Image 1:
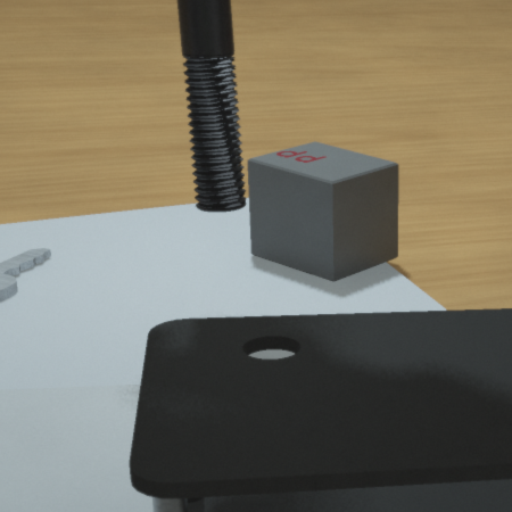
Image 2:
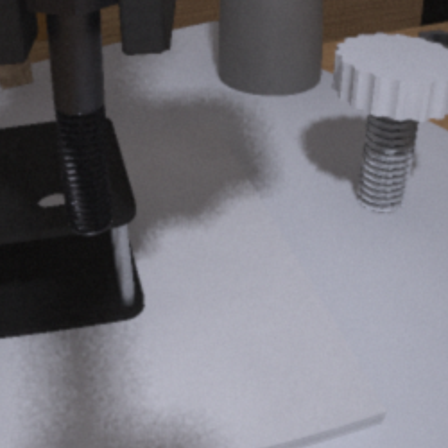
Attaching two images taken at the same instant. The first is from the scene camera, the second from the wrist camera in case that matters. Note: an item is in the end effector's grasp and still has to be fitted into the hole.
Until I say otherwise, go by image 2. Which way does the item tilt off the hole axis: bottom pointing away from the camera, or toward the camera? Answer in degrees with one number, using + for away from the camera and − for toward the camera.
4

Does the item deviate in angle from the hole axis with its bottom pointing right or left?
Left

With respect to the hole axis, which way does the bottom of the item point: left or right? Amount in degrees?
Left, 2 degrees

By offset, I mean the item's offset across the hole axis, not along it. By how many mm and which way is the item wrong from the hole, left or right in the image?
8 mm right

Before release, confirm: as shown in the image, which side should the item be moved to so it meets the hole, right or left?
Left

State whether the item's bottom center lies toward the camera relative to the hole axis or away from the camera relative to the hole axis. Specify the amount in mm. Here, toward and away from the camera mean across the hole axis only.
Toward, 35 mm

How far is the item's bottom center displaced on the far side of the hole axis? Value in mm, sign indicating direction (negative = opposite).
-35
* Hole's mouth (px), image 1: (271, 347)
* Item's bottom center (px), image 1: (221, 206)
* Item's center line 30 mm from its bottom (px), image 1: (208, 50)
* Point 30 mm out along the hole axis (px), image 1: (266, 185)
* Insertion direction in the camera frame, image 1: [-0.05, 0.91, 0.41]
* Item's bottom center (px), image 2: (89, 221)
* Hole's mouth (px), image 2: (53, 196)
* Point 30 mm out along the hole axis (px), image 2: (38, 98)
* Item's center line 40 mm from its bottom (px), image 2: (75, 50)
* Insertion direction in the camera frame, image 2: [0.04, 0.87, 0.49]
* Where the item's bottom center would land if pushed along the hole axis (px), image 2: (97, 274)
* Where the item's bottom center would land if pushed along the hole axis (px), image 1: (225, 279)
